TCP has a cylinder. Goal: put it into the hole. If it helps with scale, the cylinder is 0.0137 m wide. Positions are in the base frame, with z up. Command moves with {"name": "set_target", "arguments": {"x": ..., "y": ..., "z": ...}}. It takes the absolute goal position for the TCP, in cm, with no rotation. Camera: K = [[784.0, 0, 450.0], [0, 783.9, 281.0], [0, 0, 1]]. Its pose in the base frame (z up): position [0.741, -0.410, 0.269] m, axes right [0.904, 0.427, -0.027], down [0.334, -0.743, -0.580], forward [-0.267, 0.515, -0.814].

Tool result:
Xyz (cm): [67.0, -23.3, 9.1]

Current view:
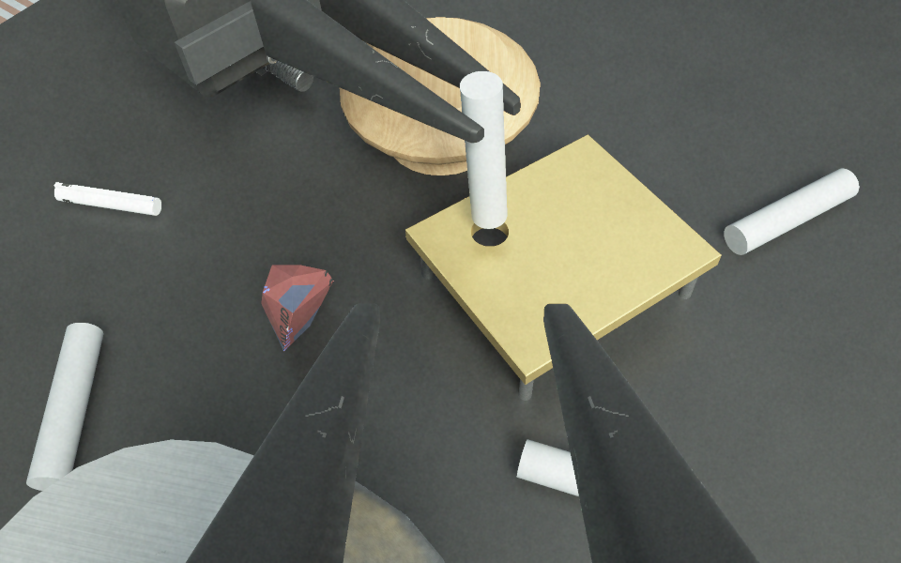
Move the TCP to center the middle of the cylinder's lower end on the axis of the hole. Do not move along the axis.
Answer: {"name": "set_target", "arguments": {"x": 67.0, "y": -23.3, "z": 9.1}}
